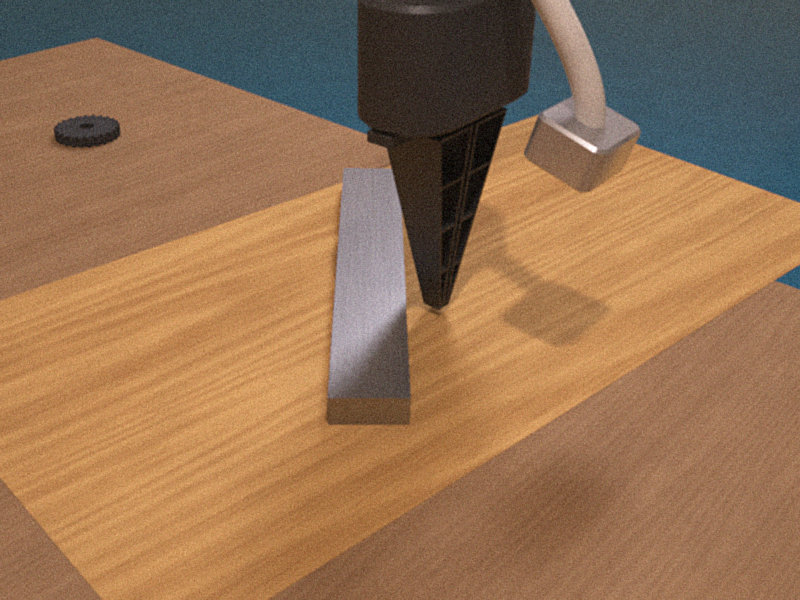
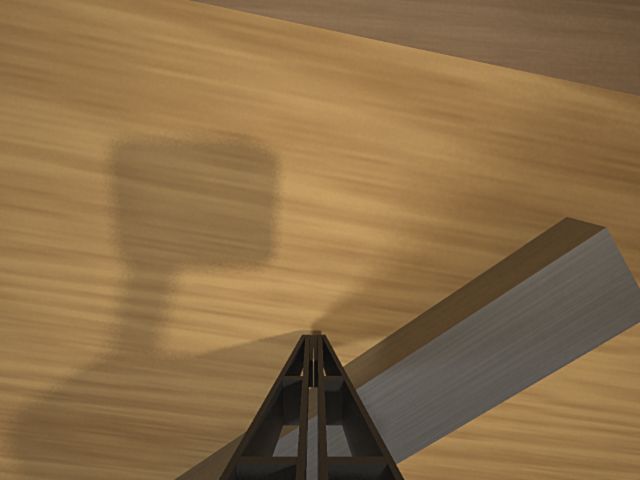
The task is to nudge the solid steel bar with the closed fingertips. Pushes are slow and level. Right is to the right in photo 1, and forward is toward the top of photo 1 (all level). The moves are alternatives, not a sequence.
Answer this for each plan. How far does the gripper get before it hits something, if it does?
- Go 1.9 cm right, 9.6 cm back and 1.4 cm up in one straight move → All the way
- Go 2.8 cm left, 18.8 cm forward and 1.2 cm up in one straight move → About 7.0 cm
